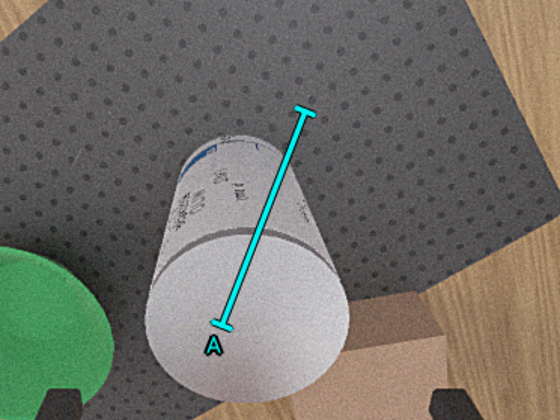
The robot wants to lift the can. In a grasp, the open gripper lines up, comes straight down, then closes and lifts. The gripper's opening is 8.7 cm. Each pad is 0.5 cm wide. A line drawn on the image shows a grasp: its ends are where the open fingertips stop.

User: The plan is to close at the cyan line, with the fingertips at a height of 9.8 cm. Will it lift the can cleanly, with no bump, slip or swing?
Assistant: No.
